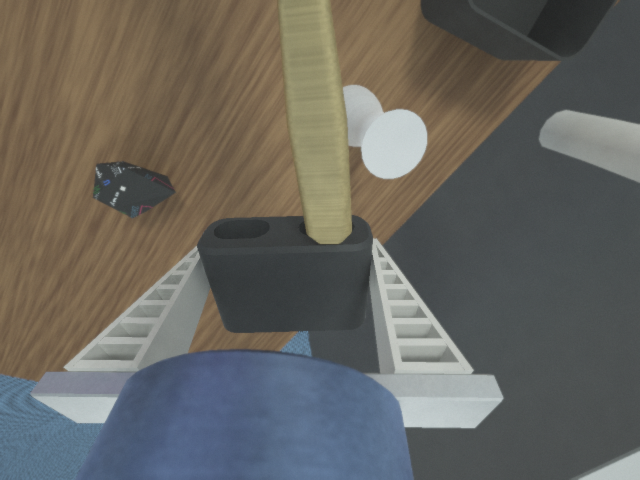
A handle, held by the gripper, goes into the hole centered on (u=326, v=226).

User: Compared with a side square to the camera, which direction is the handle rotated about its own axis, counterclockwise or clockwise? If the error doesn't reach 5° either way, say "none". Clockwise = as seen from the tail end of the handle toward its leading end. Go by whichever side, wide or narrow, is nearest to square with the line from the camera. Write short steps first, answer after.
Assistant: Across its leading end, its midline runs from (316, 239) to (343, 239)
Square to the camera, that would run from (316, 241) to (343, 238)
So it's rolled about 9° clockwise
Final answer: clockwise
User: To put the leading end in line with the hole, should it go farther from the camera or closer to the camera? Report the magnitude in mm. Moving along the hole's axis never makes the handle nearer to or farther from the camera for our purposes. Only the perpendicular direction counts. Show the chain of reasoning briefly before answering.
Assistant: Leading end at (330, 239), hole at (326, 226)
Gap along the axis ≈ 2.0 mm
Pushed straight in, it lands at (330, 244)
Its miss has a component of 18.1 px closer to the camera
Scale that way ≈ 1.6 px/mm
Offset = 18.1 / 1.6 = 11.3 mm
Final answer: farther, 11.3 mm
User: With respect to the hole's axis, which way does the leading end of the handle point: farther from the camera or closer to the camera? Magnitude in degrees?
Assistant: farther, 7°
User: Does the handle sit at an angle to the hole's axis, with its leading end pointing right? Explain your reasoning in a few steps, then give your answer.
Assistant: Leading end at (330, 239)
50 mm back along its center line: (310, 66)
If it were straight, that would be at (328, 61)
The difference has a component of 17.4 px left
At about 4.51 px/mm, that's 17.4 / 4.51 = 3.9 mm
Its tail end leans asin(3.9 / 50) = 4° that way, so its leading end points right
Final answer: yes
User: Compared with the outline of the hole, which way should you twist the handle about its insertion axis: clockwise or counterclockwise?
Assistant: Twist it counterclockwise.
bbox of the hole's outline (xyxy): [299, 217, 354, 236]
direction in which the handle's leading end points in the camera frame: [0.10, 0.74, 0.66]
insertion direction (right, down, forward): [0.02, 0.82, 0.57]
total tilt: 8°
